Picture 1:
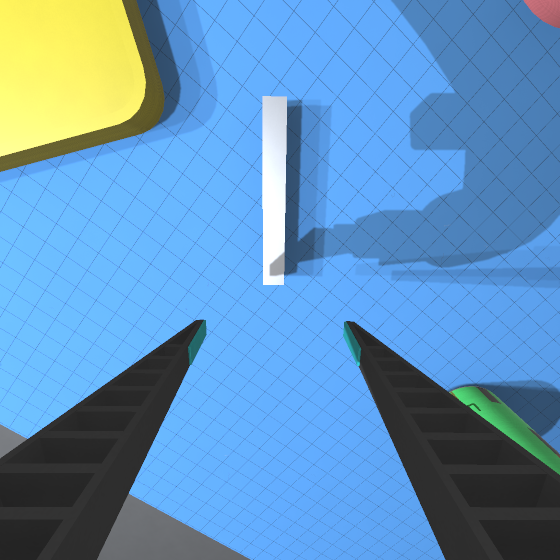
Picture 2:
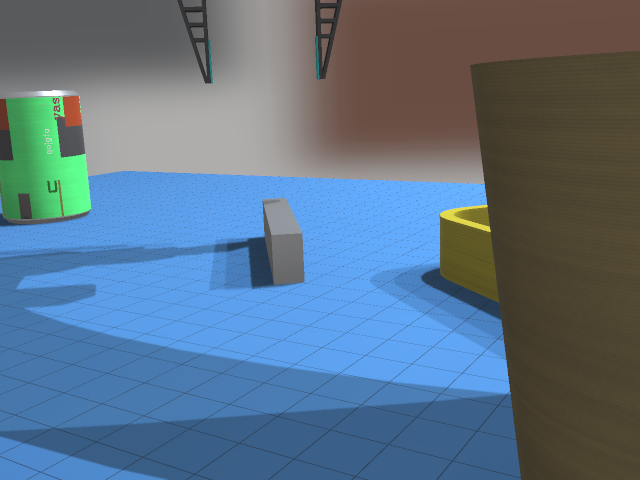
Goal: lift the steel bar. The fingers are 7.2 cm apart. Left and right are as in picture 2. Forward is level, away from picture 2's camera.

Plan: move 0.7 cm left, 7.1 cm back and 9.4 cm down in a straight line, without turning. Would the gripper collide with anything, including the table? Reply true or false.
false
